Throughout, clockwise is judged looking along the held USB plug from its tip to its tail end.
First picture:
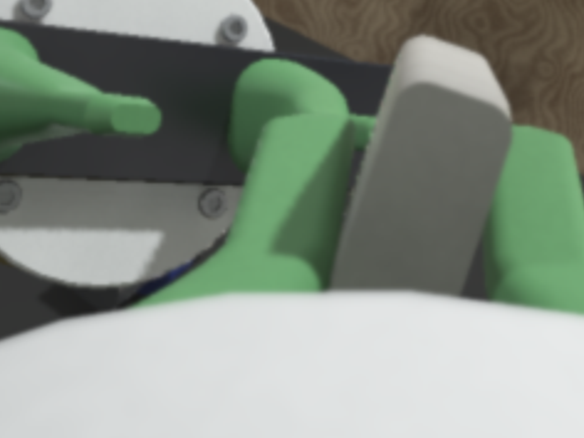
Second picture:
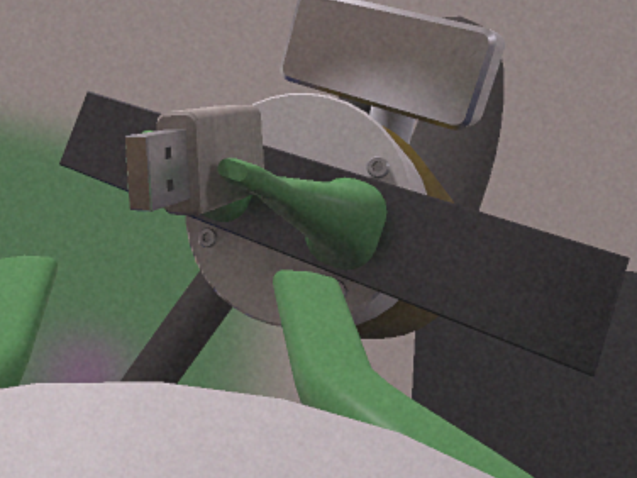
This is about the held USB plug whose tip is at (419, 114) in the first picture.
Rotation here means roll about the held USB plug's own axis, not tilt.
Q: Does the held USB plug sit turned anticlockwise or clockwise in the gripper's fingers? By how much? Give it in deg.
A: Anticlockwise, 16°

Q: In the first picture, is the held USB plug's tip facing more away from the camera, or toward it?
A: Away
